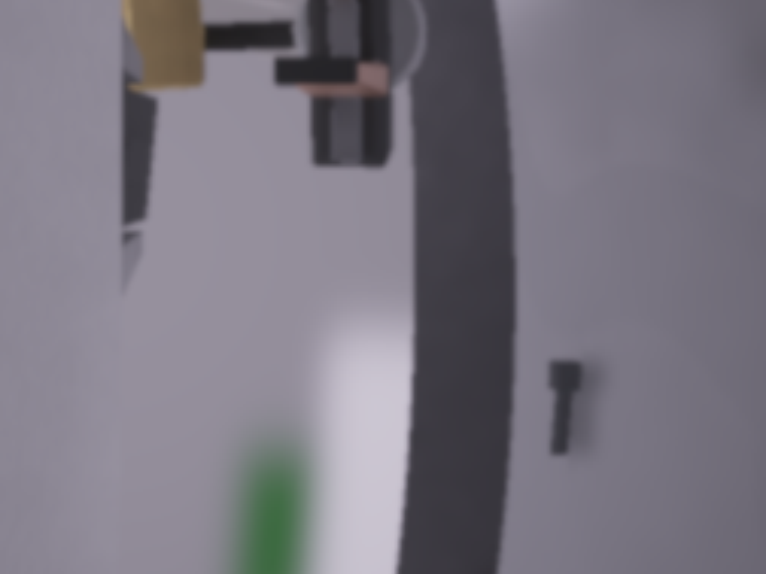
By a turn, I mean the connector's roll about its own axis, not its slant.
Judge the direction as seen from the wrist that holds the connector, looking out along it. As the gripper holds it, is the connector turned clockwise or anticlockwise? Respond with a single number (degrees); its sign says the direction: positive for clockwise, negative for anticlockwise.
5.6
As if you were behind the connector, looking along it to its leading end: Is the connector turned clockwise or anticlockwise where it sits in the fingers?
clockwise
